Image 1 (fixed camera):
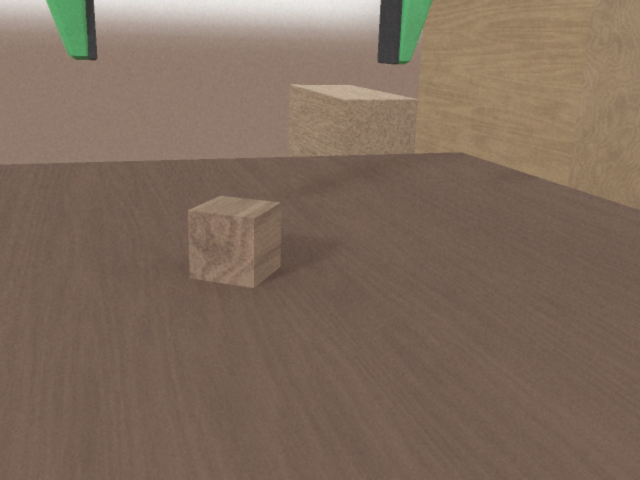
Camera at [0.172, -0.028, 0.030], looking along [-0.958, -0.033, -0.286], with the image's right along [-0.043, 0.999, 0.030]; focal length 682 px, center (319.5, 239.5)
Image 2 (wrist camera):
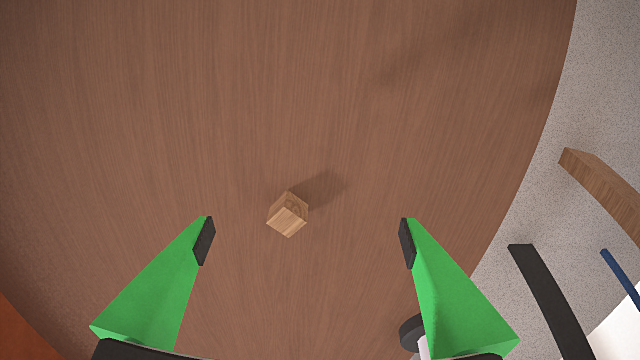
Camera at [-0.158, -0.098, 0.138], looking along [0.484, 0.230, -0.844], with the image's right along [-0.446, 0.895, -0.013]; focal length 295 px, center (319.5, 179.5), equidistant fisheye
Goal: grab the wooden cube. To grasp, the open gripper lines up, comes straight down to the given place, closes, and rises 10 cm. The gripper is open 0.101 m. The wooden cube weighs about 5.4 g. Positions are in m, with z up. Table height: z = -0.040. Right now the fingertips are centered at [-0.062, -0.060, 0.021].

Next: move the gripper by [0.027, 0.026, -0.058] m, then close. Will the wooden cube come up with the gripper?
Yes.

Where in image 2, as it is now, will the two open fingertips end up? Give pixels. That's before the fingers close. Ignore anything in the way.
[259, 209] and [391, 210]

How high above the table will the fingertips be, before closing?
0.003 m

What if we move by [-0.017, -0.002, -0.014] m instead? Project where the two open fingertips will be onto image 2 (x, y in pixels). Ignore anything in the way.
[224, 186] and [408, 187]

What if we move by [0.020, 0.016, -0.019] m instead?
[238, 233] and [395, 234]

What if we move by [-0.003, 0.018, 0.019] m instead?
[237, 256] and [436, 255]

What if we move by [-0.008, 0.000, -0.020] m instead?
[227, 192] and [400, 193]
